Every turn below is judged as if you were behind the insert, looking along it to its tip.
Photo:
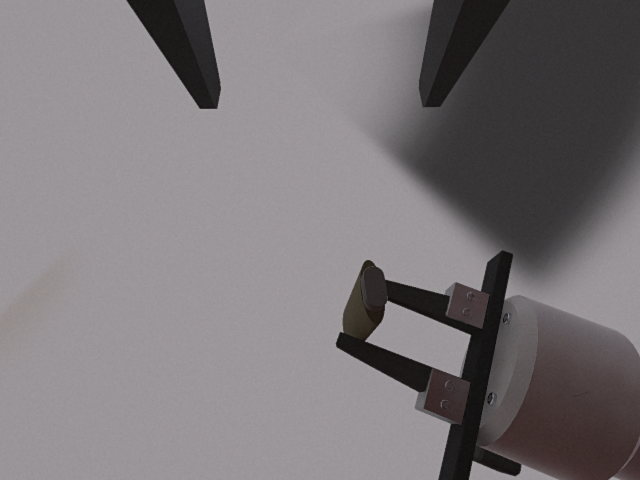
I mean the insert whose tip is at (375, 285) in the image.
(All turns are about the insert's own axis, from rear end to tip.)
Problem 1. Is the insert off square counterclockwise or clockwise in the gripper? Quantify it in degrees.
Clockwise, 26°
